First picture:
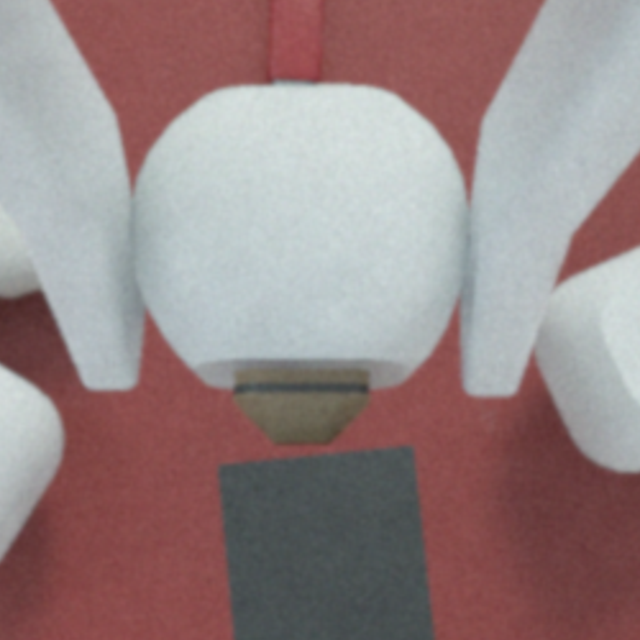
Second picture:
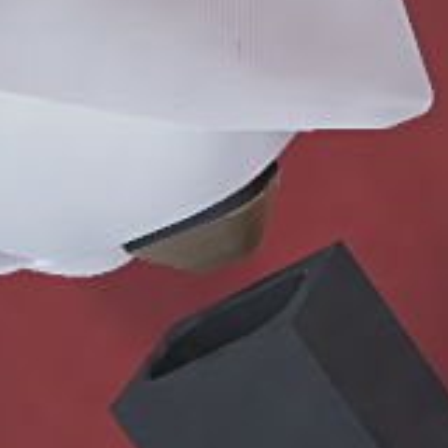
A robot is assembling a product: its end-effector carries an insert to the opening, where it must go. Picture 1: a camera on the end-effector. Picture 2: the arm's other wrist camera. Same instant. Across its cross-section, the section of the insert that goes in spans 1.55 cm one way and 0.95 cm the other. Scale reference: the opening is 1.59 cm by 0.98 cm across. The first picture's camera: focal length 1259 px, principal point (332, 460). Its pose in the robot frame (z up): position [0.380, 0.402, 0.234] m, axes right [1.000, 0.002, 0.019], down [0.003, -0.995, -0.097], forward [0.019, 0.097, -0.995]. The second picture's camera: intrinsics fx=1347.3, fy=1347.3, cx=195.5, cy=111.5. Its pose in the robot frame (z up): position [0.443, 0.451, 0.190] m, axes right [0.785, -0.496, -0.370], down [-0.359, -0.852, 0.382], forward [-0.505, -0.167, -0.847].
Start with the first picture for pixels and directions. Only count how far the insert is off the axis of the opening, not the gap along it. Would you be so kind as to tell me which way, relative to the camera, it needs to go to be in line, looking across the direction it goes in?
Toward the camera
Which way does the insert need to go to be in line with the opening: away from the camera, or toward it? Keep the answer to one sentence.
It needs to go toward the camera.
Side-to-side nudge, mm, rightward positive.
1.2 mm
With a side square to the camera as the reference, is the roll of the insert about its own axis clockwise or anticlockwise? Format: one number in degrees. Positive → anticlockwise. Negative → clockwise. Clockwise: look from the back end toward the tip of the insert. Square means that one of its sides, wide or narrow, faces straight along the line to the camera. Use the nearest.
-2
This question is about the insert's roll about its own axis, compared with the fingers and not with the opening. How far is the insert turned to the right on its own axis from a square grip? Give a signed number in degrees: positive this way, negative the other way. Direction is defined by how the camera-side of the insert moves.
0
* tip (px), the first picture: (302, 443)
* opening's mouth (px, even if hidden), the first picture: (315, 461)
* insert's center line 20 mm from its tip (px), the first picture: (302, 272)
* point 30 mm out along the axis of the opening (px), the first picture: (287, 191)
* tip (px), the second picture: (229, 255)
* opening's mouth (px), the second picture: (225, 324)
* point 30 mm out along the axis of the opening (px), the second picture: (17, 37)
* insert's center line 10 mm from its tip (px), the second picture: (174, 162)
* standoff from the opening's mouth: 3.0 mm
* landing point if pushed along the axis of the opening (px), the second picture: (247, 281)
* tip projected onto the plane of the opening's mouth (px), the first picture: (304, 469)
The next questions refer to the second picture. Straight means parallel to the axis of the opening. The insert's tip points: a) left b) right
a
